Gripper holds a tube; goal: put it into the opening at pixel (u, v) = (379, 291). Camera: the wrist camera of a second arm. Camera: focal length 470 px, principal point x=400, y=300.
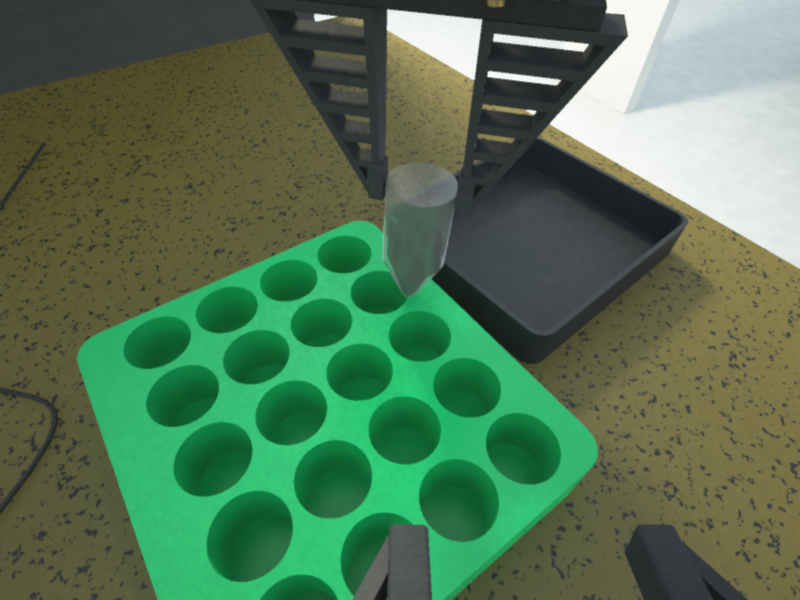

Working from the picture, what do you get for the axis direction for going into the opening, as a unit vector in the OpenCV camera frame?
[-0.02, 0.65, 0.76]
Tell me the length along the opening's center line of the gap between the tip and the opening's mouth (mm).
1.2
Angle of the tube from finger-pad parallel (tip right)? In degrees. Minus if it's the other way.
-3
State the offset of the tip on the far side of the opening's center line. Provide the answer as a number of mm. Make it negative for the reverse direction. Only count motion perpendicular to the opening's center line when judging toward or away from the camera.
-1.2
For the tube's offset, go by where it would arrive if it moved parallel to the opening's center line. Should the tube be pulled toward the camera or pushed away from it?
pushed
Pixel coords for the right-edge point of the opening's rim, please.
x=408, y=291
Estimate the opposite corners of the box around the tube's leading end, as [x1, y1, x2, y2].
[401, 286, 416, 297]
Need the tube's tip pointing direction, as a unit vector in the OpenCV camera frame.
[-0.07, 0.64, 0.77]
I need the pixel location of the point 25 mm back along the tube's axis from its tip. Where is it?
x=413, y=252
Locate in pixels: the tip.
x=408, y=292
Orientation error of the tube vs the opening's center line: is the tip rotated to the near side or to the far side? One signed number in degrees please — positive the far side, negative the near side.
1
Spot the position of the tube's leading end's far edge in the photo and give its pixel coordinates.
x=408, y=286
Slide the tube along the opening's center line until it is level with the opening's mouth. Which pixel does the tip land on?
x=408, y=293
